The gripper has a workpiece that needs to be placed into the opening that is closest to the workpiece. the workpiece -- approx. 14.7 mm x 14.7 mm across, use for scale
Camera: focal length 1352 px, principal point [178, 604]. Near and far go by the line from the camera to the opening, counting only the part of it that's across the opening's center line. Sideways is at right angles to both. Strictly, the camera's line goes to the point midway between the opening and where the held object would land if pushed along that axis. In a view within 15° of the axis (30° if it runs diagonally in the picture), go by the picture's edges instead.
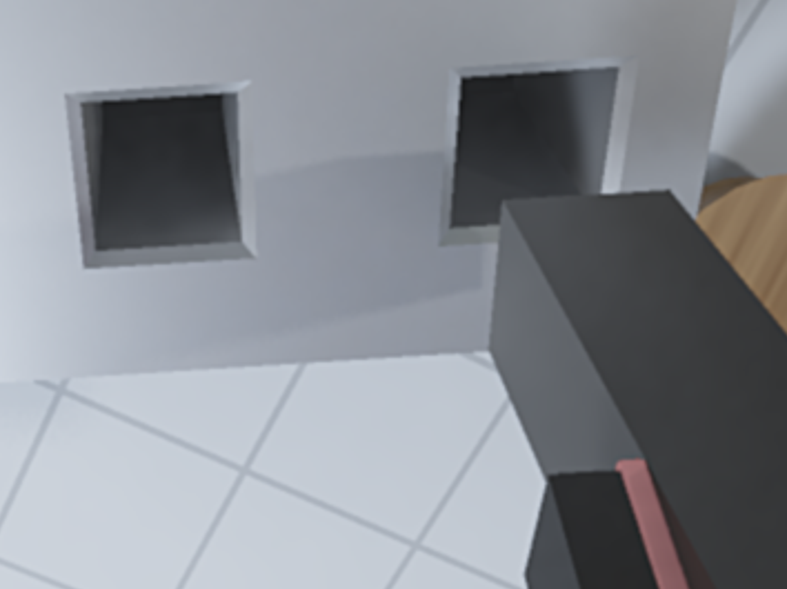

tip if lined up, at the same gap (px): [578, 224]
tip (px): [574, 271]

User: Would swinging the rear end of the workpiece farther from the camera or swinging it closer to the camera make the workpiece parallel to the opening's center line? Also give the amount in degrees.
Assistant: 0.0°
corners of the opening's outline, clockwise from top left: [462, 81], [623, 70], [601, 224], [451, 233]
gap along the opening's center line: 17 mm
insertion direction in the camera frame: [-0.03, -0.62, 0.78]

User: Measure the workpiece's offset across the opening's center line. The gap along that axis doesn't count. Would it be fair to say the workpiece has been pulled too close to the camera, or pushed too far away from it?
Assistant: pushed

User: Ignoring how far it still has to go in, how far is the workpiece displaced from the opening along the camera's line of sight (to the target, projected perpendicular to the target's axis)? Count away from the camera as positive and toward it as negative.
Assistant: +4 mm
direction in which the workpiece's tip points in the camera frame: [-0.03, -0.62, 0.78]
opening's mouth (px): [534, 155]
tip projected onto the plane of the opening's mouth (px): [531, 198]
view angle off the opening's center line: 25.2°
